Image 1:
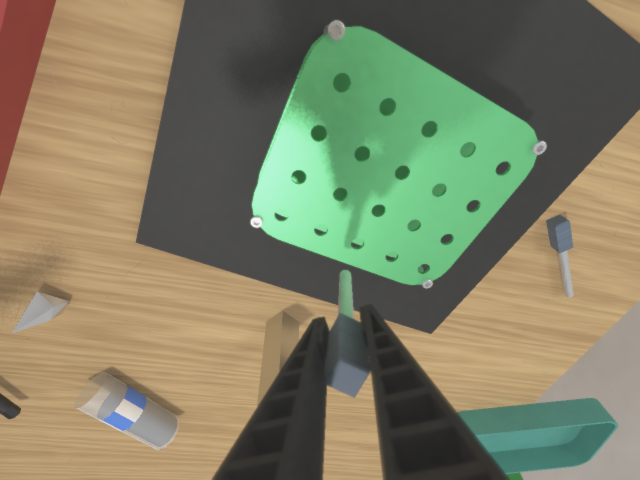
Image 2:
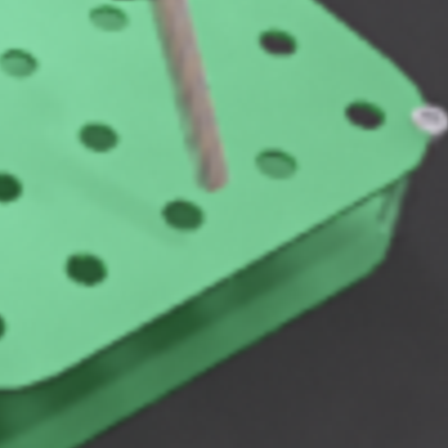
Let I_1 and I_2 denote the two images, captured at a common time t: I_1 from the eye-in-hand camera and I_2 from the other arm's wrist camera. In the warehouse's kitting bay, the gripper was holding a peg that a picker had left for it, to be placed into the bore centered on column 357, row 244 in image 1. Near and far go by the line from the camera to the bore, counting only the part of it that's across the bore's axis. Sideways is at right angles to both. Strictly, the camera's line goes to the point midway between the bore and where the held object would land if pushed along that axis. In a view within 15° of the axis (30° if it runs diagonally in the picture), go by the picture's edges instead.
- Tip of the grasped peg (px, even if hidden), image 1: x=345, y=274
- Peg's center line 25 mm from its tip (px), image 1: x=345, y=298
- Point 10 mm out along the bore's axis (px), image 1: x=361, y=255
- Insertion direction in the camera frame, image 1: [-0.06, -0.54, 0.84]
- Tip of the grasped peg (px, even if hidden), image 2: x=213, y=181
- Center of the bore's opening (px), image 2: x=183, y=215
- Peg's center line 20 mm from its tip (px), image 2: x=189, y=84
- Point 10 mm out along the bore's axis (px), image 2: x=195, y=171
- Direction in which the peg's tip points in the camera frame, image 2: [0.32, 0.69, 0.65]
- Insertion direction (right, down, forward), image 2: [-0.02, 0.69, 0.73]
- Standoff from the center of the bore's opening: 18 mm
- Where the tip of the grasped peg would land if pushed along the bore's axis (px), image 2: x=190, y=261
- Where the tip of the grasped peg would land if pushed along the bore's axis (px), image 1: x=340, y=251
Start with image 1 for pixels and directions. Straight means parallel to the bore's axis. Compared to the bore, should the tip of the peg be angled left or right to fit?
Left.
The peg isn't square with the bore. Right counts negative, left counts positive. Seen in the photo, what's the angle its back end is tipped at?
3°
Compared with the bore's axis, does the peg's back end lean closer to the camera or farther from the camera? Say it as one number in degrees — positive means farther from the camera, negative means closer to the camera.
-20
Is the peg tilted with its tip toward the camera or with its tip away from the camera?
It's tilted 20° with its tip away from the camera.
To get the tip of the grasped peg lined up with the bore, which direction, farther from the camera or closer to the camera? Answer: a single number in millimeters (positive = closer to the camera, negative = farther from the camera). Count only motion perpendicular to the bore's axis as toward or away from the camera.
2
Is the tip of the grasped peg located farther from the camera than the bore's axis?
Yes
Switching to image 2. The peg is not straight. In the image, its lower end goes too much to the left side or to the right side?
right
